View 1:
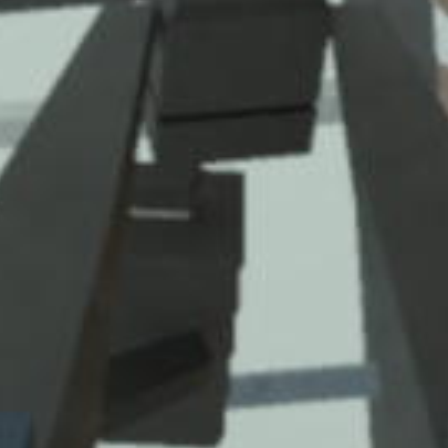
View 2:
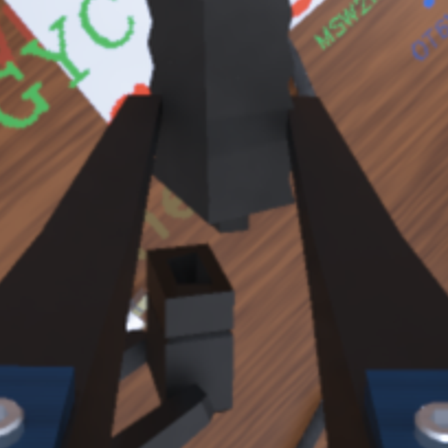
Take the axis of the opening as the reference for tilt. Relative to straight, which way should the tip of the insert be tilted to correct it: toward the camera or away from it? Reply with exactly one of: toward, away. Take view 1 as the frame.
toward

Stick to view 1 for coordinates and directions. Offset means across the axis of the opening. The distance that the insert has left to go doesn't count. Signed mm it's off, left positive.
8 mm

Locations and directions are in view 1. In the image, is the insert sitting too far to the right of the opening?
No

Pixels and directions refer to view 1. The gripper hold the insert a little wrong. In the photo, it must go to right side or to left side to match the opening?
Right side

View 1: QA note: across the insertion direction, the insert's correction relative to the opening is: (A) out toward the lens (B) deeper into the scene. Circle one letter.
A
